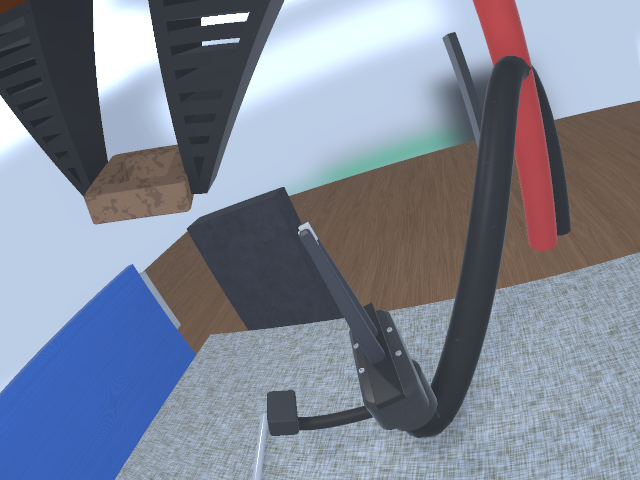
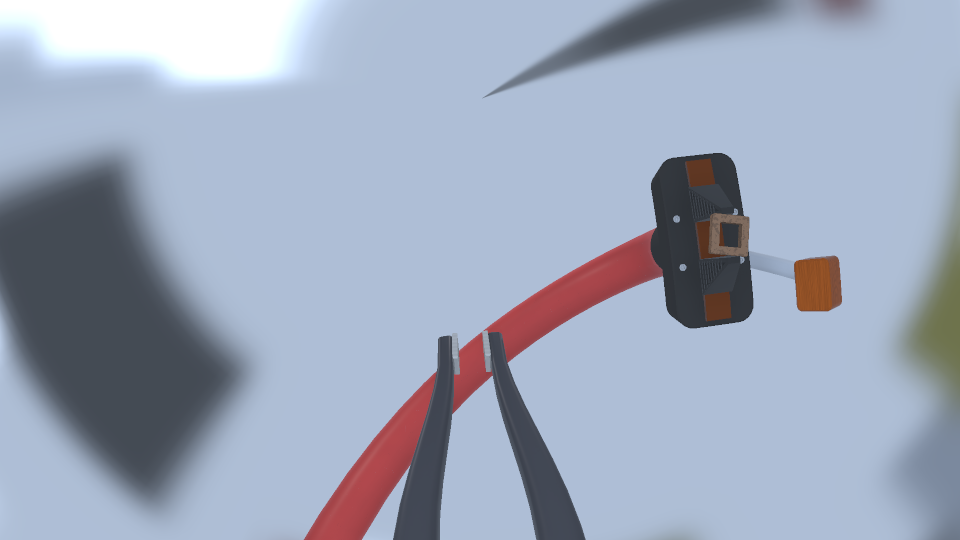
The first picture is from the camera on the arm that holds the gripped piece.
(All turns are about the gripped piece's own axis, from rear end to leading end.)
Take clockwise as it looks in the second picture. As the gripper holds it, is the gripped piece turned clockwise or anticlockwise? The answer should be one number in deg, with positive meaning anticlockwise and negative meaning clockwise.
-12
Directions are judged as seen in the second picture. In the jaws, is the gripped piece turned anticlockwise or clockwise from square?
clockwise
